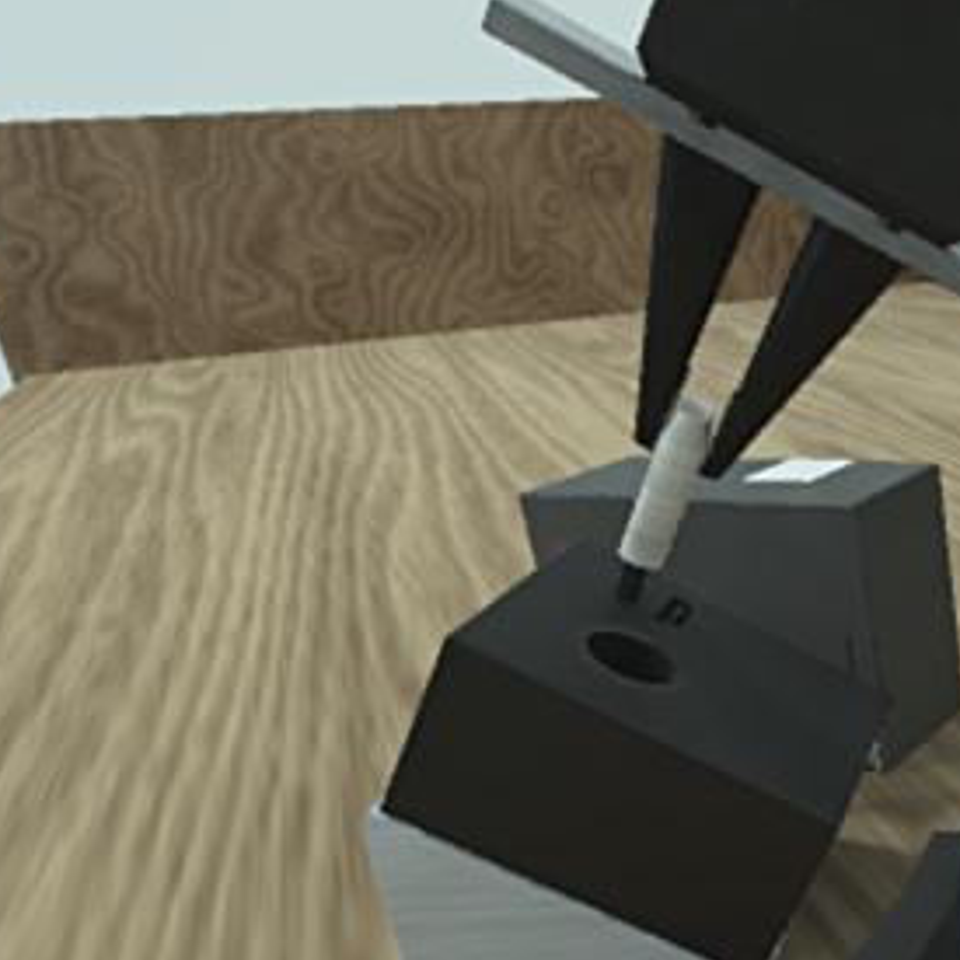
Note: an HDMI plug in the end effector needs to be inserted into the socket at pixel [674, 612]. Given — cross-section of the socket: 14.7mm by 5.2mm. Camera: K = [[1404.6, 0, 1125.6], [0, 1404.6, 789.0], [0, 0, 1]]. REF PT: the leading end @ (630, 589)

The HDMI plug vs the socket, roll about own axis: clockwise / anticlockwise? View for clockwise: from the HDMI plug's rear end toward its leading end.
anticlockwise
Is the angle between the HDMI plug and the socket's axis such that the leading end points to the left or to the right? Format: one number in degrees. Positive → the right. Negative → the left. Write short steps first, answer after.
Leading end at (630, 589)
30 mm back along its center line: (679, 457)
If it were straight, that would be at (686, 460)
The difference has a component of 7.7 px to the left
At about 5.47 px/mm, that's 7.7 / 5.47 = 1.4 mm
Its rear end leans asin(1.4 / 30) = 3° that way, so its leading end points to the right
Answer: 3
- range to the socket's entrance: 30.5 cm
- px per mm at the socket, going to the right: 5.1
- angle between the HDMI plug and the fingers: 3°
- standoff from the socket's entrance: 0.3 mm
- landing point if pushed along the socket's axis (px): (629, 590)
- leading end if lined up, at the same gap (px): (675, 611)
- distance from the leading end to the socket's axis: 9.7 mm
